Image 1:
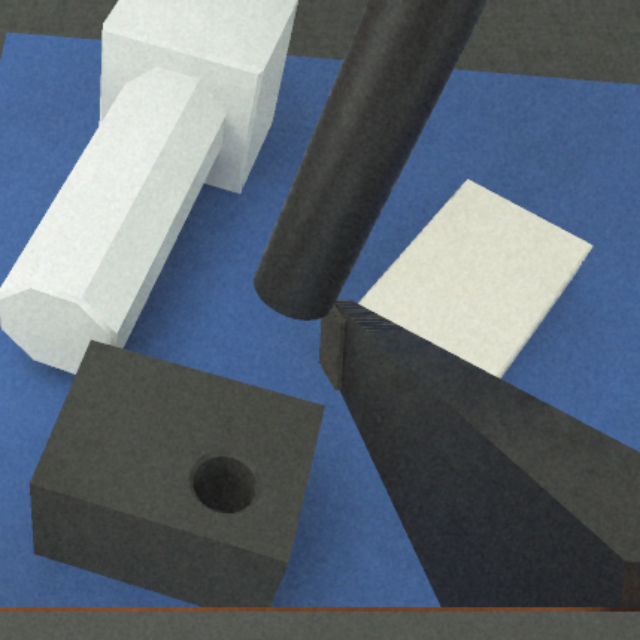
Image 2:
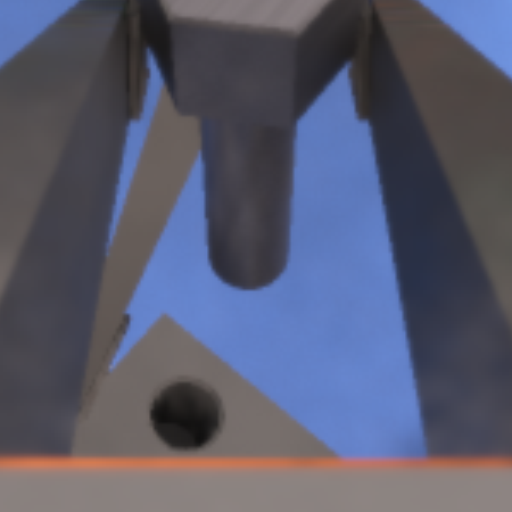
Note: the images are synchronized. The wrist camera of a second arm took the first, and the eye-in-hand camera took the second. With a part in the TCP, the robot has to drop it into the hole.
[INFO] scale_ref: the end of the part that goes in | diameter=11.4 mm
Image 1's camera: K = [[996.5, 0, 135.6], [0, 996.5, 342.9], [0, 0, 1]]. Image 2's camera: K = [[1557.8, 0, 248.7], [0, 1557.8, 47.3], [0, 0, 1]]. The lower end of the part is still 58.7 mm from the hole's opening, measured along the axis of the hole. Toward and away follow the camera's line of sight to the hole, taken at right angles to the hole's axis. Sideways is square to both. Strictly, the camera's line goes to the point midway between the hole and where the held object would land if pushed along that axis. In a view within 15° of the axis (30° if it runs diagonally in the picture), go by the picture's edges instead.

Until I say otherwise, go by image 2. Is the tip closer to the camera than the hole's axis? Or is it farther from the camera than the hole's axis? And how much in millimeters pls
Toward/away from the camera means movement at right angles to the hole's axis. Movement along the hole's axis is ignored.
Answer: Farther, 2.6 mm

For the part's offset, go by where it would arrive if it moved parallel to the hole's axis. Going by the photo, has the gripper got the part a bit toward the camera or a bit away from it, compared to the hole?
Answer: A bit away from the camera, 2.6 mm.

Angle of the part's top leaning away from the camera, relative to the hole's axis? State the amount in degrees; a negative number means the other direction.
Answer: -7

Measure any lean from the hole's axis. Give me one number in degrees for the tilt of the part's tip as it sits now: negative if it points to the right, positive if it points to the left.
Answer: -9°

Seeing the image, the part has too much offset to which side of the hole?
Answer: The left

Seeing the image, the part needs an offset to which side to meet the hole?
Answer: The right

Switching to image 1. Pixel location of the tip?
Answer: (293, 290)

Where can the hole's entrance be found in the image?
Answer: (225, 482)

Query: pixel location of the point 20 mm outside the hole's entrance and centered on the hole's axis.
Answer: (240, 424)

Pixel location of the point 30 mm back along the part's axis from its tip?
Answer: (379, 103)

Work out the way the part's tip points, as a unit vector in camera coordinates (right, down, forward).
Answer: [-0.22, 0.67, 0.71]

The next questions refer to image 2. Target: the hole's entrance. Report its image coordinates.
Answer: (185, 413)

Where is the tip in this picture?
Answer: (248, 251)

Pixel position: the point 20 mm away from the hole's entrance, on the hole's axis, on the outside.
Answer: (205, 371)

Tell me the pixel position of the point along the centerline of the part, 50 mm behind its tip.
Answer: (248, 82)

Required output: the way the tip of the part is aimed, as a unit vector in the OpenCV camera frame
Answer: [0.00, 0.49, 0.87]

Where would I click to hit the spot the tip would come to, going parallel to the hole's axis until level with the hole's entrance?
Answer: (182, 396)

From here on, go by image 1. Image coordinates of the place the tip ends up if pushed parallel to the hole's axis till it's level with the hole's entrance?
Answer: (235, 495)
